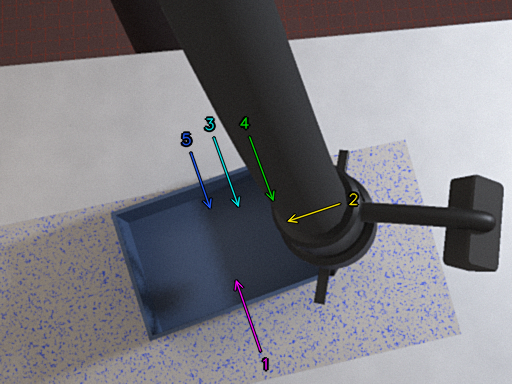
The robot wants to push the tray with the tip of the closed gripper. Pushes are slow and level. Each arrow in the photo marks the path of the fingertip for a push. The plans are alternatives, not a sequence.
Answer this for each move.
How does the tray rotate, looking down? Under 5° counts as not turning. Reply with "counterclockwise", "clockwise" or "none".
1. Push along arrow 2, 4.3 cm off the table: none
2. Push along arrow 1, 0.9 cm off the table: none
